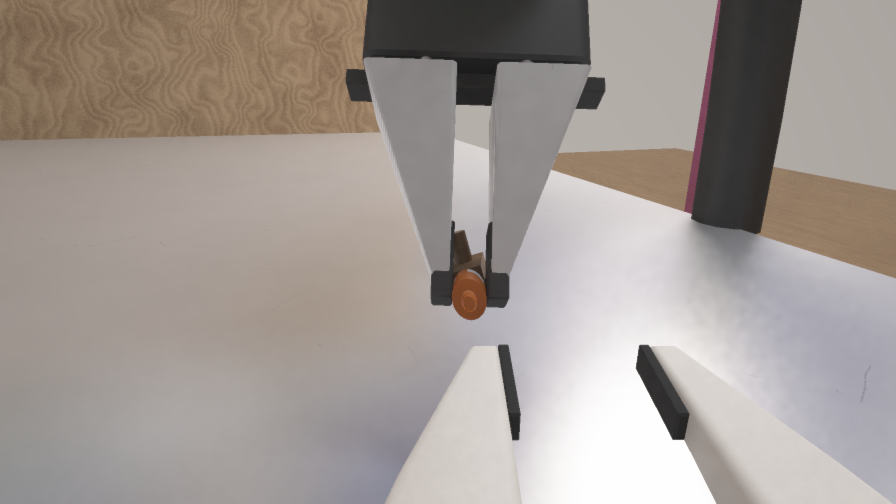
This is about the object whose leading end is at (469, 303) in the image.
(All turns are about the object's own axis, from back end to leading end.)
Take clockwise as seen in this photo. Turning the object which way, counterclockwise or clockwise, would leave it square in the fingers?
clockwise
